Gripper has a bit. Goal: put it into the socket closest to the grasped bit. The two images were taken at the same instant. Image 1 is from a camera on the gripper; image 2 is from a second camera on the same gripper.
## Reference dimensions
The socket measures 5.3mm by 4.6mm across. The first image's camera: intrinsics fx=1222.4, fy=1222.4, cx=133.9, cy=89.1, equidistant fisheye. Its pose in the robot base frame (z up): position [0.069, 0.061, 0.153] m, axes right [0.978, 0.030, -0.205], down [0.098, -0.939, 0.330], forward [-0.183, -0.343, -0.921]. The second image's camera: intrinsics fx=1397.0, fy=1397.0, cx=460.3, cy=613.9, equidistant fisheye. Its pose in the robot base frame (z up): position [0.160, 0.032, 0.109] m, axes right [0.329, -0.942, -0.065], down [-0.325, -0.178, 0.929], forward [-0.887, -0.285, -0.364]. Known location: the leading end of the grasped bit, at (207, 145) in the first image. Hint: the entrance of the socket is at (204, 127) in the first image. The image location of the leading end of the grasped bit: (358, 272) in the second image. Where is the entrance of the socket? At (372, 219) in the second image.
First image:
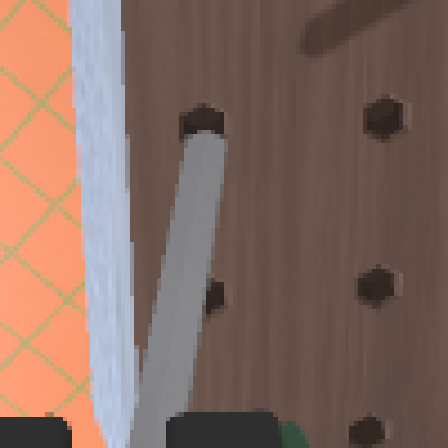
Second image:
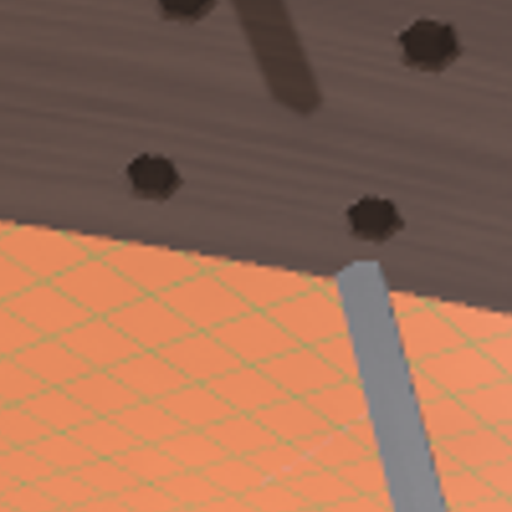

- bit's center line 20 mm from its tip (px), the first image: (184, 280)
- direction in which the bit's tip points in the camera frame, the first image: [0.15, -0.61, 0.78]
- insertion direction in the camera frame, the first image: [-0.02, -0.33, 0.94]
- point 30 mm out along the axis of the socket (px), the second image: (356, 448)
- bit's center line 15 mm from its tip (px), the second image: (394, 409)
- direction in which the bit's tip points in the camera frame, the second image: [-0.24, -0.92, 0.31]
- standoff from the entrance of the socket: 7.9 mm
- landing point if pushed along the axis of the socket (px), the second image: (363, 219)
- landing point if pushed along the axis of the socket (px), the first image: (201, 120)
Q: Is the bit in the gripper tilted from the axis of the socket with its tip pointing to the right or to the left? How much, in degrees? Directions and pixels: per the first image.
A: 14° right
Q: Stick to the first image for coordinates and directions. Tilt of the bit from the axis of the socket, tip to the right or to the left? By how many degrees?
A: 14° right
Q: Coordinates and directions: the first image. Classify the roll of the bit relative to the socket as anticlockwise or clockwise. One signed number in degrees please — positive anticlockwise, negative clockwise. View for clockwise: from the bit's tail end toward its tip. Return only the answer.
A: -2
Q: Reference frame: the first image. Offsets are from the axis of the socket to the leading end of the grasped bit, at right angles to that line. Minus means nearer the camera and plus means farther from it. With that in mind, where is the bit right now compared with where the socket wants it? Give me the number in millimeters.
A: -0.9 mm
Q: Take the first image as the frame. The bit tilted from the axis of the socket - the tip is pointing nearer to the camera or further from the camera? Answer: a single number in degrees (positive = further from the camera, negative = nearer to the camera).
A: -16
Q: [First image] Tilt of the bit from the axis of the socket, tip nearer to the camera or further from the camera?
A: nearer
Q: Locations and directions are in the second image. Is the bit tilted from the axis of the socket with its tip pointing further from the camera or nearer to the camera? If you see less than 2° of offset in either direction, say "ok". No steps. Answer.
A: nearer
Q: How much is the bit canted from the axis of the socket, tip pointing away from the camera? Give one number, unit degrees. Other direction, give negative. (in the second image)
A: -14
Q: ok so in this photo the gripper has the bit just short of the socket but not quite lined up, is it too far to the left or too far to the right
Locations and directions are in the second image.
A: too far to the left
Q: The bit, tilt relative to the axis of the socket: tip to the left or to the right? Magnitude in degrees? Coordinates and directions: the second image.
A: 16° left
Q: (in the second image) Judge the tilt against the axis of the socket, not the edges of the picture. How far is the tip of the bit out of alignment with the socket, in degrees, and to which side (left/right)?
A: 16 degrees, left
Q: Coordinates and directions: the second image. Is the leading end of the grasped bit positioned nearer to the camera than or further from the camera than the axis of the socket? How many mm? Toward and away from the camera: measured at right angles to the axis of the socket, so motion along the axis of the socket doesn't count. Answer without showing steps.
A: 0.2 mm further
